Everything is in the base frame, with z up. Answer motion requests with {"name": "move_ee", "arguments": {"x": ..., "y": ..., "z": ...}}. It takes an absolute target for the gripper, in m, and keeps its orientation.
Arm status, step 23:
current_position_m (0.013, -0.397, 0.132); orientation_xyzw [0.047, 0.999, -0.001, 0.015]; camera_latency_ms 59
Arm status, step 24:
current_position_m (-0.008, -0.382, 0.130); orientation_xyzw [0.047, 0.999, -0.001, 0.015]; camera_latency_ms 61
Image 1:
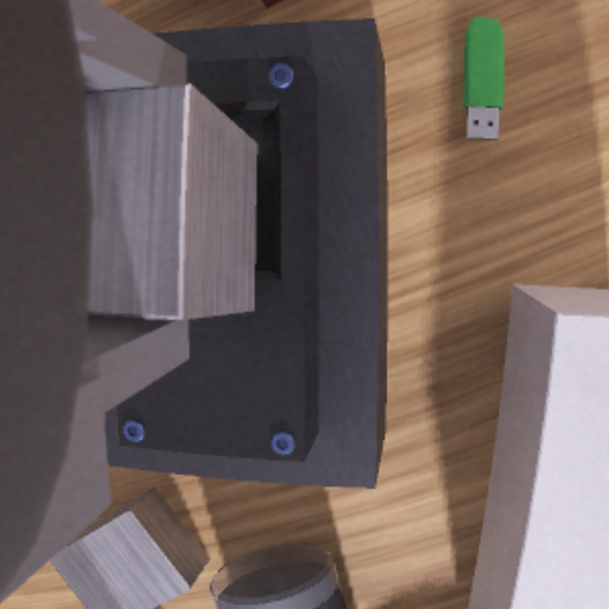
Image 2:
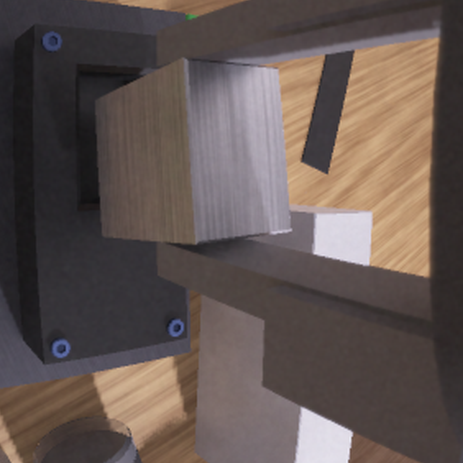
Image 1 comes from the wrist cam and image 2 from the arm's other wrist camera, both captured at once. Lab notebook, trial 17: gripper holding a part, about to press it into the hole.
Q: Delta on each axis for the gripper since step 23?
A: (-0.021, 0.015, -0.002)
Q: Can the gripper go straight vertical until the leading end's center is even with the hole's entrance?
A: {"name": "move_ee", "arguments": {"x": -0.008, "y": -0.382, "z": 0.118}}
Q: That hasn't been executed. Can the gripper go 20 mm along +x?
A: {"name": "move_ee", "arguments": {"x": 0.012, "y": -0.382, "z": 0.130}}
